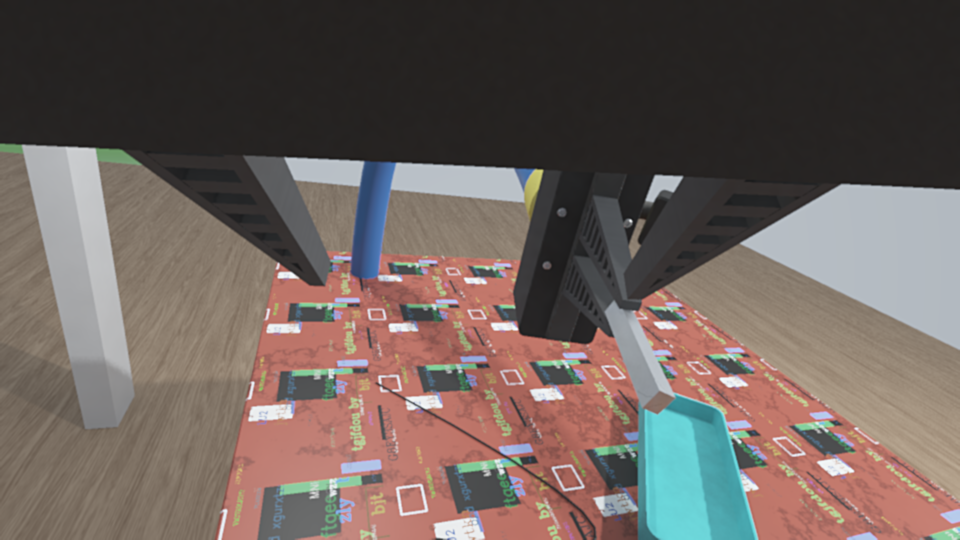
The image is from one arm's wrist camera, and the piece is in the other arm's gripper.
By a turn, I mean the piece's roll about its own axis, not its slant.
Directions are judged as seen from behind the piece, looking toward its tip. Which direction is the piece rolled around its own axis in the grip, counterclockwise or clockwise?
Counterclockwise
